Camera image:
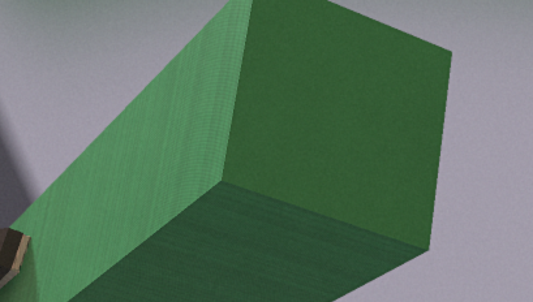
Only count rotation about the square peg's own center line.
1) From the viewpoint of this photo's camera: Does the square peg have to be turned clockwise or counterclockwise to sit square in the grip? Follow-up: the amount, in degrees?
6° clockwise
